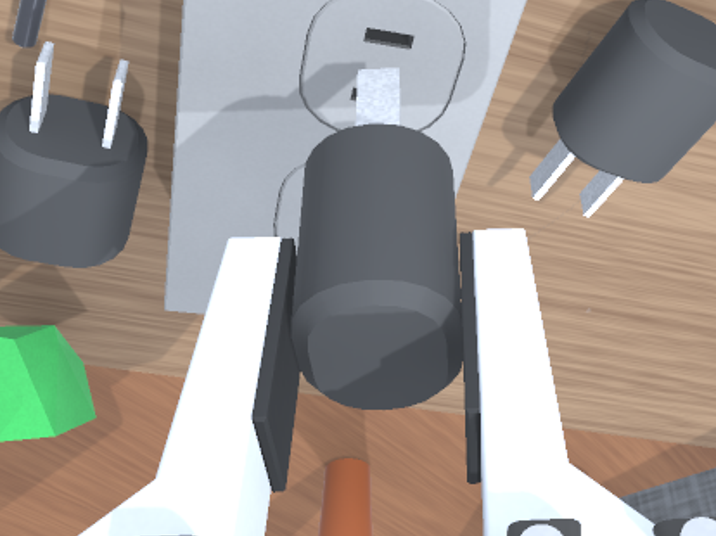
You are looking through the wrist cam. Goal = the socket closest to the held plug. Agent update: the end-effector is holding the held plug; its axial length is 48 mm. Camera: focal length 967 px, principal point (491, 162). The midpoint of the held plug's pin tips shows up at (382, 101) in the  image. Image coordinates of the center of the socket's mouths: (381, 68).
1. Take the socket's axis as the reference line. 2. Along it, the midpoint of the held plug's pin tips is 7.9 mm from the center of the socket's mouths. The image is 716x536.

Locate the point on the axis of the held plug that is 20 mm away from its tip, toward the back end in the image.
(381, 194)
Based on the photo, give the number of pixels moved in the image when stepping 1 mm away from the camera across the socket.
4.7
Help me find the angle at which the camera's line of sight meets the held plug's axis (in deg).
41.8
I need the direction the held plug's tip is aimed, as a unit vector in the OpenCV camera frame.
[-0.07, -0.71, 0.70]
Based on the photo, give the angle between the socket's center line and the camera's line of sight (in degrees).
39.8
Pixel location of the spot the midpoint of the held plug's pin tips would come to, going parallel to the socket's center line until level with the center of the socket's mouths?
(382, 69)
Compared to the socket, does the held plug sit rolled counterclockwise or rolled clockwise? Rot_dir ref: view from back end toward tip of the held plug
counterclockwise
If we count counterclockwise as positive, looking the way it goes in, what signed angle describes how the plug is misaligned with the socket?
15.3°
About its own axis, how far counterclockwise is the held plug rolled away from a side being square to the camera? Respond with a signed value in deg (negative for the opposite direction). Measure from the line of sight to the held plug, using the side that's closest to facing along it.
4.9
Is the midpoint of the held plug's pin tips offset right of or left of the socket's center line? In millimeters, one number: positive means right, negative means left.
0
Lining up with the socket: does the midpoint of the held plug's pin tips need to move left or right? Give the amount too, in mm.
0 mm
